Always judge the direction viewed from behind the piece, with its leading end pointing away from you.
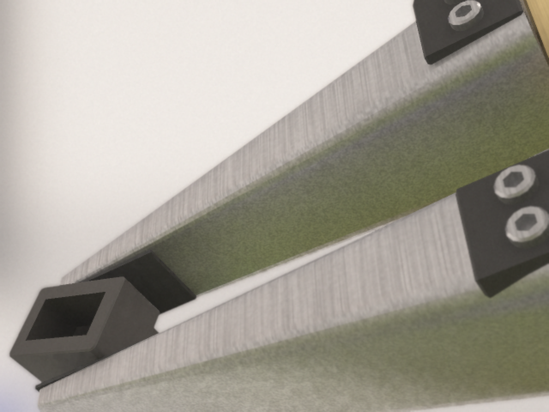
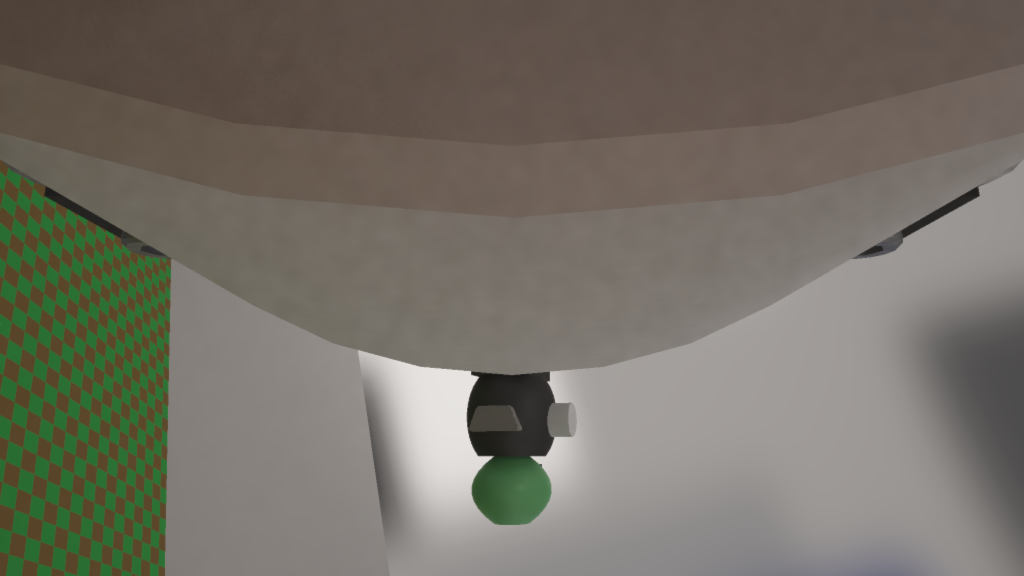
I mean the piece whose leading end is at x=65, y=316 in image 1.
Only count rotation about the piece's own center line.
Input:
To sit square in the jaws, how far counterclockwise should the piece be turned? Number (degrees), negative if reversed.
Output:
-19

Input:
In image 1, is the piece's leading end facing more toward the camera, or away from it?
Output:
toward

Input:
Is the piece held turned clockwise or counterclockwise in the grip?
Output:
counterclockwise
